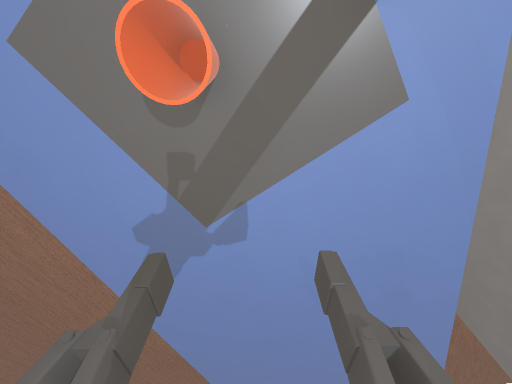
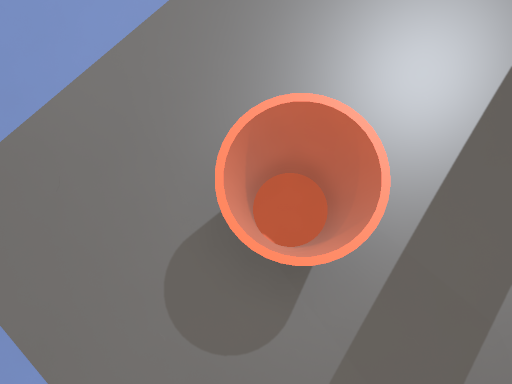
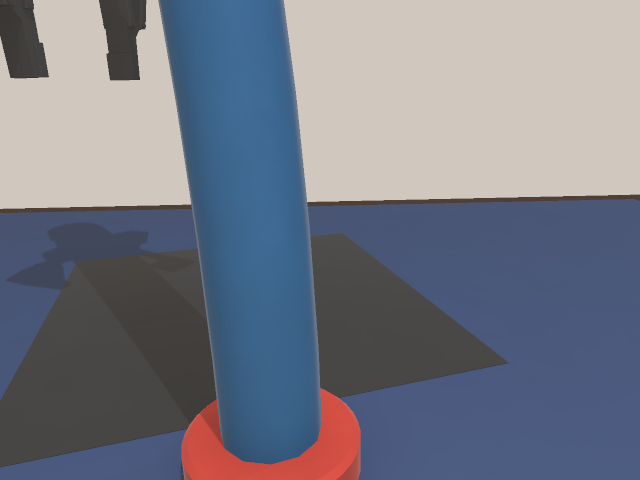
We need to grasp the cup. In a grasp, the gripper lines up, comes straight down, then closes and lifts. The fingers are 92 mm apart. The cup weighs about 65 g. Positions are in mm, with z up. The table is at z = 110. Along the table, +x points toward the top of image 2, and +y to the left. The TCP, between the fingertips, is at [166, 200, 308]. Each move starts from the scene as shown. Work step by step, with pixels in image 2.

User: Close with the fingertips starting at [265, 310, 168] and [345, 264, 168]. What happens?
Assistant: Open fingertips: [214, 220] and [310, 58]
Their height above the table: 58 mm
Way in: a finger hits the cup at [232, 224].
Answer: A finger hits the cup on the way in.

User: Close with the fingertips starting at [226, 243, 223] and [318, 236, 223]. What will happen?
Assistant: Open fingertips: [382, 308] and [393, 71]
Their height above the table: 113 mm
Way in: clear.
Between the pads: nothing. They close 8 mm short of it.
Answer: The fingers miss it, and close on air.

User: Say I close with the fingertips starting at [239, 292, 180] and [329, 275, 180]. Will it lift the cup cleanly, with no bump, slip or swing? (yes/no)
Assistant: Open fingertips: [253, 276] and [290, 80]
Their height above the table: 70 mm
Way in: clear.
The fingers overlap it by 35 mm from their tips.
Width at the pads: 66 mm
Once gripped, the pads press on it about 5° from head-on.
Weight: about 65 g
Center of mass: [294, 197], 13 mm horizontally from the middle of where it's gripped
The pads can hold that.
Answer: yes

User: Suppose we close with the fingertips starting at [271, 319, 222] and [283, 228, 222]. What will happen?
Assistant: Open fingertips: [180, 188] and [417, 159]
Their height above the table: 112 mm
Way in: clear.
Between the pads: nothing. They close 7 mm short of it.
Answer: The fingers miss it, and close on air.
